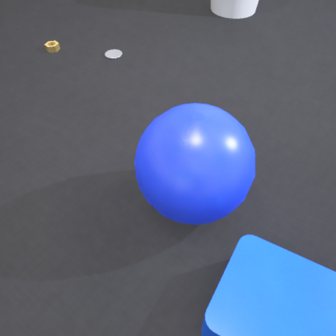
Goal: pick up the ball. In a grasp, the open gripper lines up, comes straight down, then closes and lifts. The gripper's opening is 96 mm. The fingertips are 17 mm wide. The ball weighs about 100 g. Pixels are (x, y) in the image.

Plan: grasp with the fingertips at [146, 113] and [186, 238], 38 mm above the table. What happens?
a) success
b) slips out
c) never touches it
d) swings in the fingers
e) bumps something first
a
